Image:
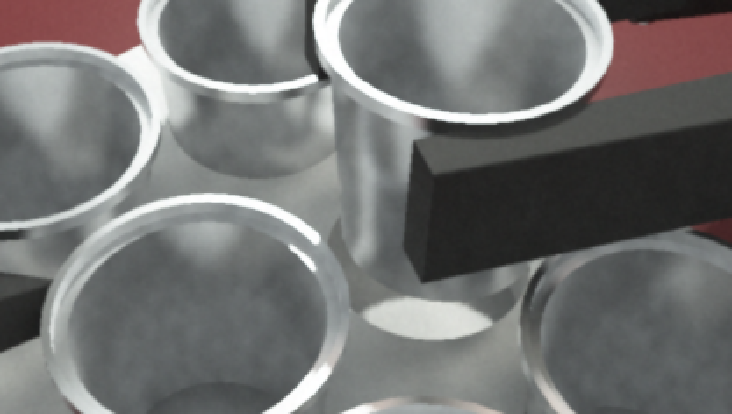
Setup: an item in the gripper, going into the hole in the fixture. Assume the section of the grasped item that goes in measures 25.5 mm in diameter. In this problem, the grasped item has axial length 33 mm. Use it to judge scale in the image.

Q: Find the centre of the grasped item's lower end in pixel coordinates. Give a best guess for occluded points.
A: (439, 225)
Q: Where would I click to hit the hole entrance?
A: (428, 254)
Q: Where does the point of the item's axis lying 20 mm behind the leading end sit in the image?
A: (453, 108)
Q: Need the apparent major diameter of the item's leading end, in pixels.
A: 197
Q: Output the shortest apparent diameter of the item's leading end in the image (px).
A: 142
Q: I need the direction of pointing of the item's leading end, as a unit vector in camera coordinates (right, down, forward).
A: [-0.05, 0.77, 0.63]
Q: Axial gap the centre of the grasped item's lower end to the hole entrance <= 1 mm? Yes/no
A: no
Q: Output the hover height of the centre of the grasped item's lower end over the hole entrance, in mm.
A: 8.9
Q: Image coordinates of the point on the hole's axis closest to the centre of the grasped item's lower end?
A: (432, 210)
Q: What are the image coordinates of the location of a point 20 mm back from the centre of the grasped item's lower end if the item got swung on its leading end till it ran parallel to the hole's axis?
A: (451, 113)
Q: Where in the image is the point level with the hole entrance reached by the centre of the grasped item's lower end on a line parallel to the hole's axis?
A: (435, 269)
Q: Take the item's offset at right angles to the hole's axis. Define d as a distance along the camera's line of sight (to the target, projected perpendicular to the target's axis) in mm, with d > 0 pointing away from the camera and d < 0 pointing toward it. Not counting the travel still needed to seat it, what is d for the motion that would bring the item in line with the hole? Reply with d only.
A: 2.4
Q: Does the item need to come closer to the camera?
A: No.
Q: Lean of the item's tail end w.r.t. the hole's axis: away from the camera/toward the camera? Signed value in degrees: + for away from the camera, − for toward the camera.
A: 3
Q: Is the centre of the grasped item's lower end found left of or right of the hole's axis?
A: right
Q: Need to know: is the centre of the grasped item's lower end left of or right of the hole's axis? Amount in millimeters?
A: 1.1 mm right
